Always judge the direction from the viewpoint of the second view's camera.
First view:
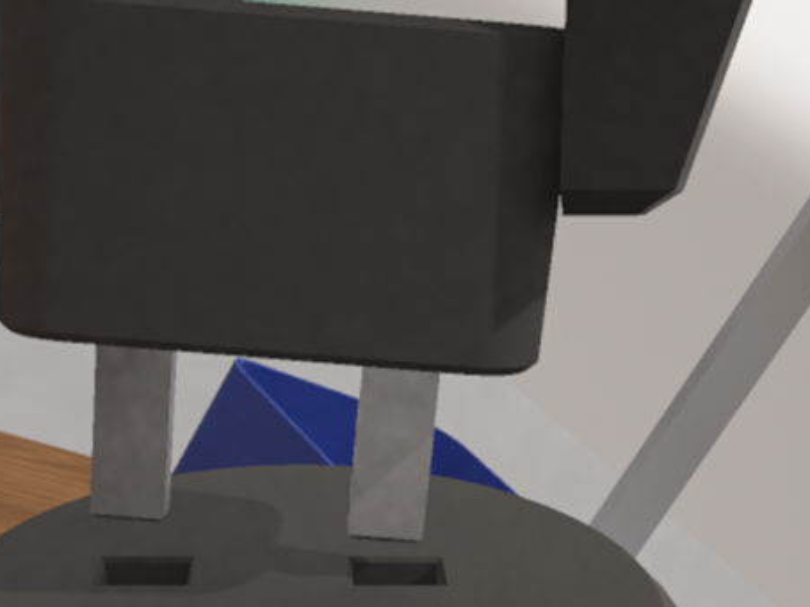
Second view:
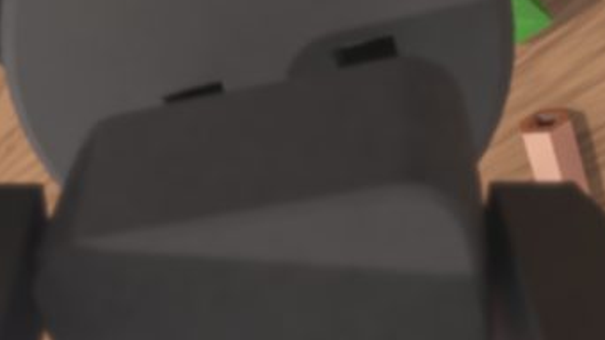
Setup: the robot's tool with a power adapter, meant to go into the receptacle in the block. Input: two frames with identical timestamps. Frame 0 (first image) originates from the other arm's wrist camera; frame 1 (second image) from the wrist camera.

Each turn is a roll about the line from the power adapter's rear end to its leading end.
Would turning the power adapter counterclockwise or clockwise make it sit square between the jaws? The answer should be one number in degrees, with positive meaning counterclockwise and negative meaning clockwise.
-16
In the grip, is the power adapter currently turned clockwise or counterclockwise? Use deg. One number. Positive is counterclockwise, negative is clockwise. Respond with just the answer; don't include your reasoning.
16
